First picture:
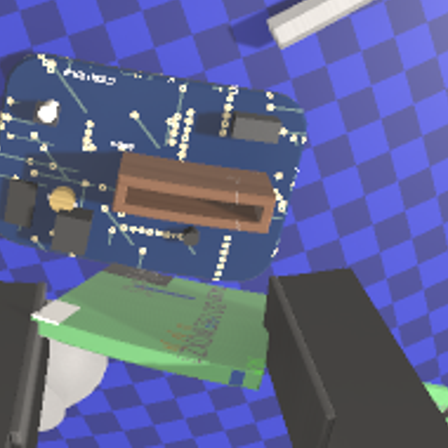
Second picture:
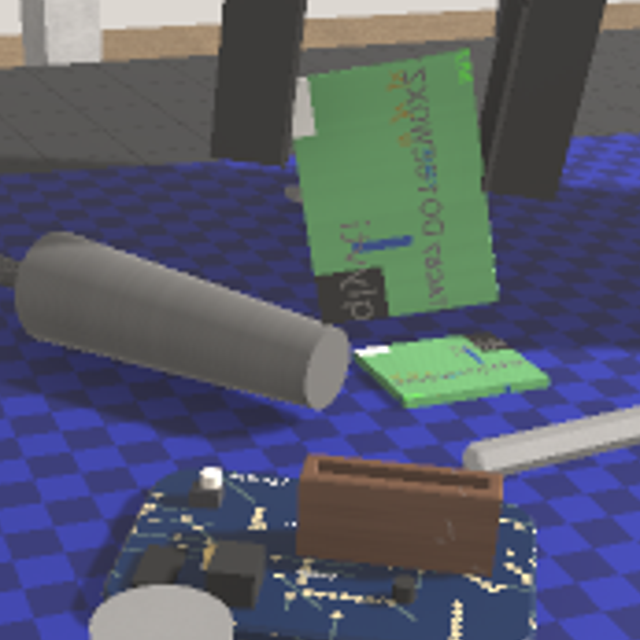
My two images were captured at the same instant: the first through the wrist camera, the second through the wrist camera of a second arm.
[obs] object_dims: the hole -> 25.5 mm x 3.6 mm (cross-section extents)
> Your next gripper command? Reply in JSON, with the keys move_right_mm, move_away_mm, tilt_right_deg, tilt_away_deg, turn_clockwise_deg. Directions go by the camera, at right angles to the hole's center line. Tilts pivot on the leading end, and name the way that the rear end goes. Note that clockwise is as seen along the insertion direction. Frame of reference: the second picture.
{"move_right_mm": 0.9, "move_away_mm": 2.0, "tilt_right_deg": 13, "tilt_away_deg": -16, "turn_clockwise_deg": 1}
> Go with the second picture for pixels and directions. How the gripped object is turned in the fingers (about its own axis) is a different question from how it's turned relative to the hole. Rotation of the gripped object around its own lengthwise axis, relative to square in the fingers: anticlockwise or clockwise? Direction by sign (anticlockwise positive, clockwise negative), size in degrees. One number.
-12
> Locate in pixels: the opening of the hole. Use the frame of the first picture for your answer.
(194, 206)
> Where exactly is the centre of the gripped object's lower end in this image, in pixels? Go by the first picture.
(190, 286)
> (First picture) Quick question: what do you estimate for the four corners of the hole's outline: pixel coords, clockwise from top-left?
(127, 187), (263, 207), (259, 223), (124, 204)
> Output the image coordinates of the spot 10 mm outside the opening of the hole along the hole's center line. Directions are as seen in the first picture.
(196, 229)
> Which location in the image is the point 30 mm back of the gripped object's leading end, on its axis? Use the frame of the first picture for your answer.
(145, 350)
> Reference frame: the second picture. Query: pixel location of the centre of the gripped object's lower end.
(409, 313)
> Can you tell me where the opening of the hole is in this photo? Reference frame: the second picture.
(402, 474)
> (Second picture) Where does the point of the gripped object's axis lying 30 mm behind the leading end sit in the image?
(378, 81)
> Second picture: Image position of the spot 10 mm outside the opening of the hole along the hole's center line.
(407, 413)
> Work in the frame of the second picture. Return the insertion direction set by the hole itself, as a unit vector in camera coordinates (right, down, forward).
[-0.05, 0.83, 0.55]
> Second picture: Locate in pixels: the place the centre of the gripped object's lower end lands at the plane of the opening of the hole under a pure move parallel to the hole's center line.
(395, 480)
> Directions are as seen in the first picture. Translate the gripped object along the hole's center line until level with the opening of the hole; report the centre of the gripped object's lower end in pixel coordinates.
(187, 215)
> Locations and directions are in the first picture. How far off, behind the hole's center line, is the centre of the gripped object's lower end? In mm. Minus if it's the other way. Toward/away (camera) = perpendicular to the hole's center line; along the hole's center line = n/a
1.8
